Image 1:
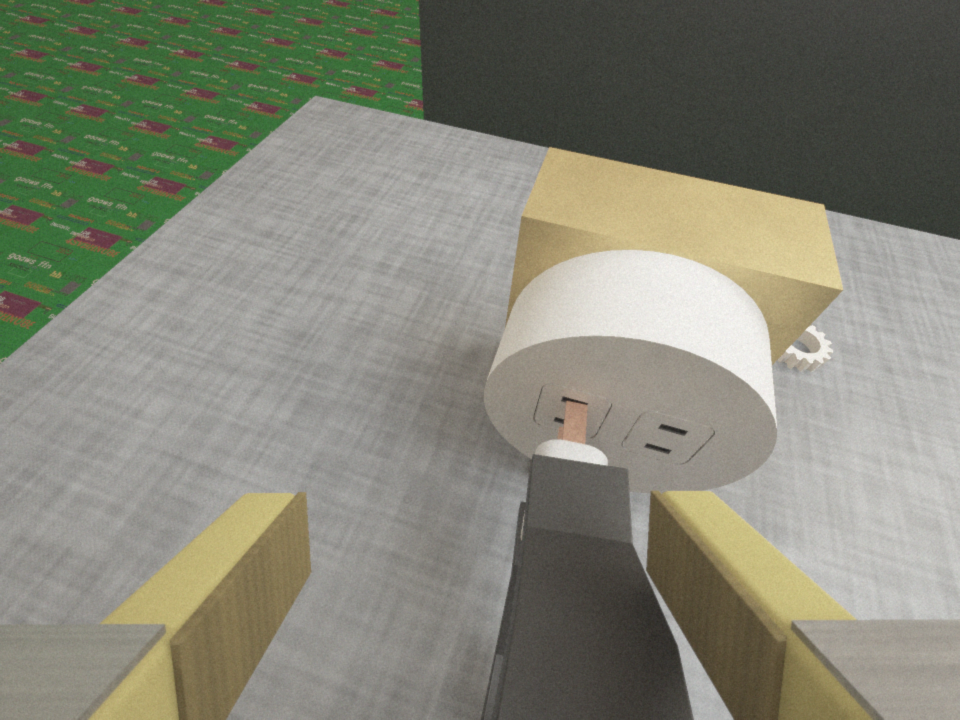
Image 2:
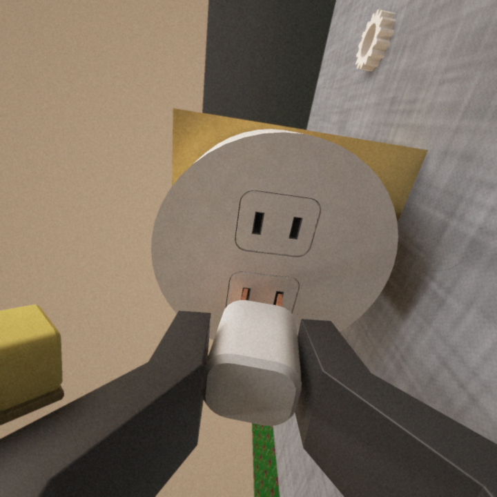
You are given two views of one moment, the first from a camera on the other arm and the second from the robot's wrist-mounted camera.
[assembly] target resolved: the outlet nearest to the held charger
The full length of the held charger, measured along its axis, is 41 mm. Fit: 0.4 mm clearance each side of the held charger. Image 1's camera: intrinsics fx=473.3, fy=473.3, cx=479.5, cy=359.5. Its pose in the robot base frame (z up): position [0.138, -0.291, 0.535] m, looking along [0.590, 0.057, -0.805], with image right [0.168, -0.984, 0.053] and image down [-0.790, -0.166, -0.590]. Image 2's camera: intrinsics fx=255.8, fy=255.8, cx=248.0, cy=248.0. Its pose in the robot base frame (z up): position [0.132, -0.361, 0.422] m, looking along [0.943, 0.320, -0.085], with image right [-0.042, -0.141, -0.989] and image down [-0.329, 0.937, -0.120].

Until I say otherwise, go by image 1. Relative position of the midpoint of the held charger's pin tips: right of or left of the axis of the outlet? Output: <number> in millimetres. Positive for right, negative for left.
1.0

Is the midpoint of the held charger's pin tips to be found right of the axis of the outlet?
Yes
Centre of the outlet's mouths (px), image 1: (570, 412)
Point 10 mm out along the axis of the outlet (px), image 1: (564, 439)
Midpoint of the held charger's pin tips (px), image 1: (572, 416)

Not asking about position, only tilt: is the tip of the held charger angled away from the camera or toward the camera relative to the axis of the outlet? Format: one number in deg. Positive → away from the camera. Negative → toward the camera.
8

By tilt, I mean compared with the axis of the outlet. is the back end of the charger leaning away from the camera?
no

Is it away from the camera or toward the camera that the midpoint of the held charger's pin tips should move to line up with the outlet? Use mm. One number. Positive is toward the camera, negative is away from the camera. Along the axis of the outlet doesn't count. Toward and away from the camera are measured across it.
-0.2
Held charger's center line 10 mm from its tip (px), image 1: (570, 442)
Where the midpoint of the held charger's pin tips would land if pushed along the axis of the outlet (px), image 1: (573, 413)

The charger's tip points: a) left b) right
a

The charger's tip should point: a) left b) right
b
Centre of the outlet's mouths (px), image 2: (261, 298)
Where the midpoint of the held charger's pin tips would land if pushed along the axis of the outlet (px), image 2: (261, 295)
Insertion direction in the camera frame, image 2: [-0.02, -0.44, 0.90]
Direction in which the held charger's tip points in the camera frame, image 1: [0.21, -0.68, 0.70]
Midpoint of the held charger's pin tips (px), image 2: (261, 298)
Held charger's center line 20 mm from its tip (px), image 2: (257, 333)
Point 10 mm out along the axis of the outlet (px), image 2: (263, 315)

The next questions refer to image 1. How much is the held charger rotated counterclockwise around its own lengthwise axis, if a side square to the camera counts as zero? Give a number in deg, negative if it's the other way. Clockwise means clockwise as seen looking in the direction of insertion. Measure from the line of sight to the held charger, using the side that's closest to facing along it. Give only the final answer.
-8
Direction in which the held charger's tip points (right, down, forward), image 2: [0.12, -0.35, 0.93]
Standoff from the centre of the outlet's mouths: 1.4 mm
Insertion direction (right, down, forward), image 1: [0.29, -0.76, 0.58]

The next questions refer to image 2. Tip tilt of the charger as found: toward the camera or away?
As found, the tip is tilted 6° away from the camera.

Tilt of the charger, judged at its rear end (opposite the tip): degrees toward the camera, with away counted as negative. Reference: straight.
6°

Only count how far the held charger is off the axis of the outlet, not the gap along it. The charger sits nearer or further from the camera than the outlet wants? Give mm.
Nearer, 1.1 mm.
